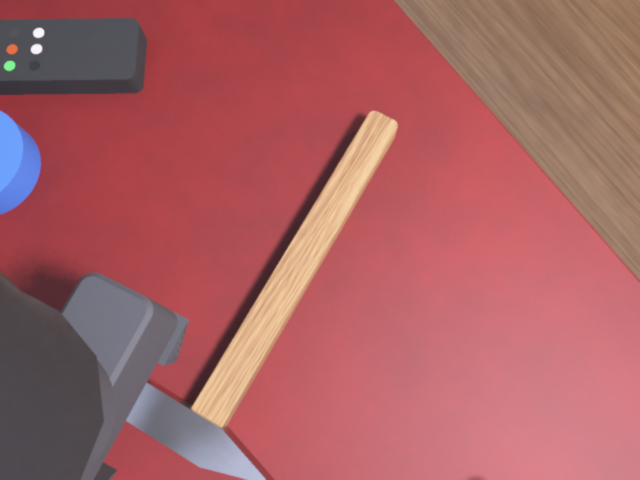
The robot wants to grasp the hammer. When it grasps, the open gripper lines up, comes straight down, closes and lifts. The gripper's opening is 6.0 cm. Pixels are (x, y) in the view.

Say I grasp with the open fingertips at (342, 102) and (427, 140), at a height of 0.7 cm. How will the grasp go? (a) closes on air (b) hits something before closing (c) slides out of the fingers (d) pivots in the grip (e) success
d
